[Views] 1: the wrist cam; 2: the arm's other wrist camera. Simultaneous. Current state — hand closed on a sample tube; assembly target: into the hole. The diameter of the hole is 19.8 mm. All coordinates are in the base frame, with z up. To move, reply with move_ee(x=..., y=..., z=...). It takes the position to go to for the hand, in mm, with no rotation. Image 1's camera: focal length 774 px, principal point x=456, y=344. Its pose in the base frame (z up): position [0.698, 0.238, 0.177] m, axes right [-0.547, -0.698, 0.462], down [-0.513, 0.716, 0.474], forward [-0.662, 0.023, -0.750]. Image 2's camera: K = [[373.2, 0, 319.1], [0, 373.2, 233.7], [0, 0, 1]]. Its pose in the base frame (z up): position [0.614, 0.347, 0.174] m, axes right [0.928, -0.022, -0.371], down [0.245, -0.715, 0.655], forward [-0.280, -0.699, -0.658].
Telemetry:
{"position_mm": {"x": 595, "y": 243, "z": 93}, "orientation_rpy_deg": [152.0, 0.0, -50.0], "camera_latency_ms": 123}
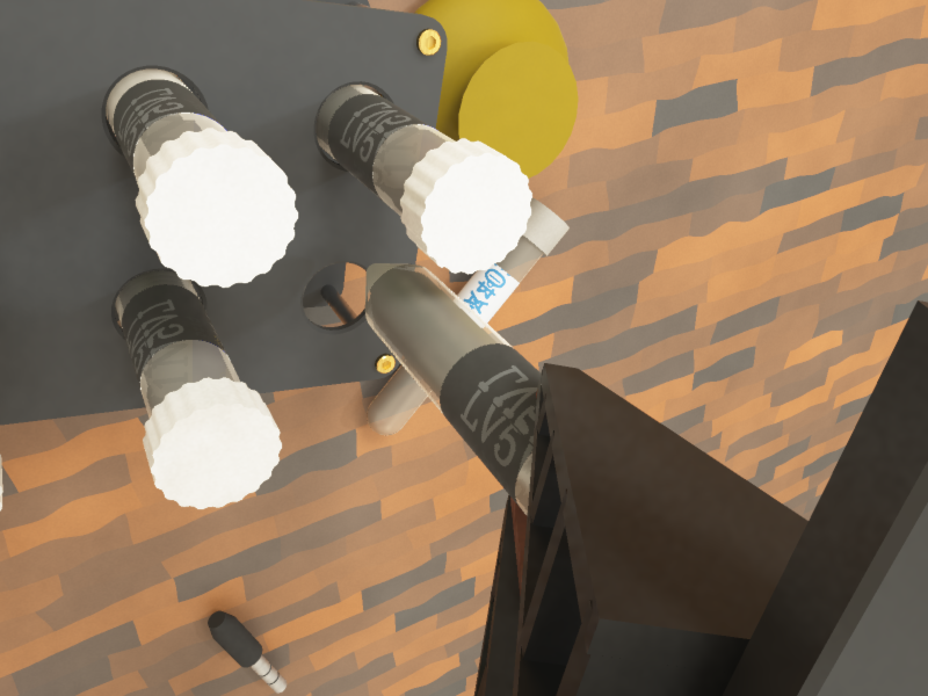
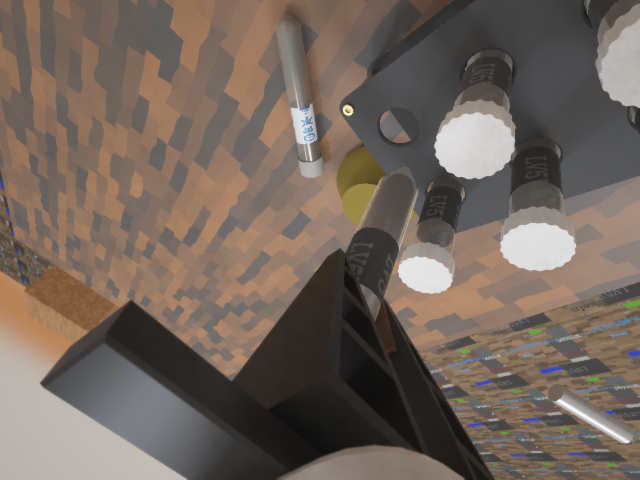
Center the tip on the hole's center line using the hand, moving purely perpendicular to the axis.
move_ee(x=586, y=255, z=93)
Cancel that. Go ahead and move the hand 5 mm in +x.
move_ee(x=600, y=243, z=93)
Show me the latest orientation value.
[152.0, 0.0, -50.0]
